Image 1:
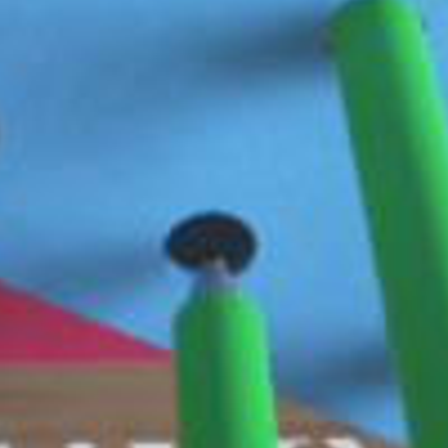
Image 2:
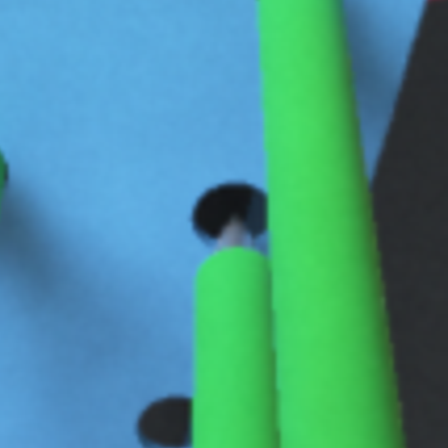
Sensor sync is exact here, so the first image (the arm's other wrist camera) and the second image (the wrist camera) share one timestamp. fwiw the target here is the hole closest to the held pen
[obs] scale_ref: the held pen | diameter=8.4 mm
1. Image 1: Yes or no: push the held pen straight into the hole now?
Yes. It's lined up and straight, so slide it straight in.
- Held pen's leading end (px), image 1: [210, 250]
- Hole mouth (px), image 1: [209, 248]
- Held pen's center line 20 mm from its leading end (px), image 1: [224, 405]
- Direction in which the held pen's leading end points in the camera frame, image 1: [-0.11, -0.45, 0.89]
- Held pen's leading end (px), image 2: [235, 218]
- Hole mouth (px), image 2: [234, 217]
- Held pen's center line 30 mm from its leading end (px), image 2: [240, 427]
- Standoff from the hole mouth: 0.2 mm
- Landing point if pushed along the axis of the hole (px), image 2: [235, 217]
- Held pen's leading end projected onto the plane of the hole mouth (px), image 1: [210, 249]
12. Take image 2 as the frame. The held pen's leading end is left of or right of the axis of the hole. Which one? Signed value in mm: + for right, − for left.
0.1
